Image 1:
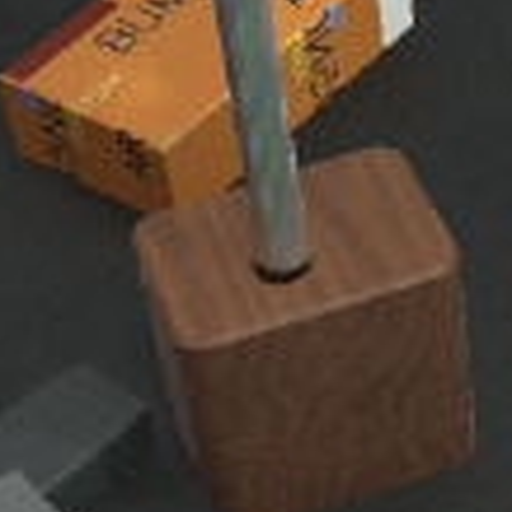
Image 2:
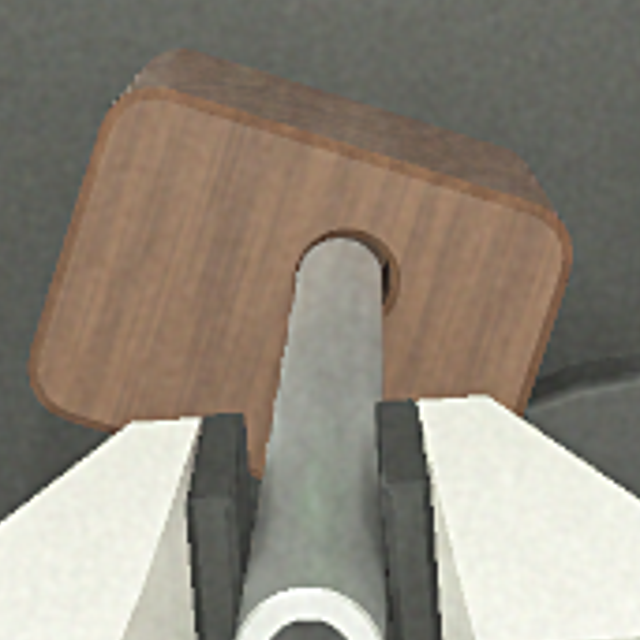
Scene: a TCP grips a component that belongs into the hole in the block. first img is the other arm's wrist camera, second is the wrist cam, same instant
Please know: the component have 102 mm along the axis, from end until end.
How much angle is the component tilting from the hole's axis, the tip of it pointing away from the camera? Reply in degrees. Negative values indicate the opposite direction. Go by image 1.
-1.0
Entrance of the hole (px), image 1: (280, 262)
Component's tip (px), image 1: (284, 253)
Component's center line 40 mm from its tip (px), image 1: (245, 23)
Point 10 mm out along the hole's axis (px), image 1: (270, 210)
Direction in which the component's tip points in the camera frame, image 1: [0.08, 0.65, 0.75]
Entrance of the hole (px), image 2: (347, 281)
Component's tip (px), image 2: (340, 280)
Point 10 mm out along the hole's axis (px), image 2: (347, 301)
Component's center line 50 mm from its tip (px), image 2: (329, 412)
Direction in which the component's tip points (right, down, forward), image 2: [-0.03, -0.13, 0.99]
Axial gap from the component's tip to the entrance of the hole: 1.6 mm
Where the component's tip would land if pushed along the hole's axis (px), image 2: (340, 277)
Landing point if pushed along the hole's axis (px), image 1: (285, 262)
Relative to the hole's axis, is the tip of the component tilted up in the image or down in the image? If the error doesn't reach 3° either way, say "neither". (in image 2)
neither
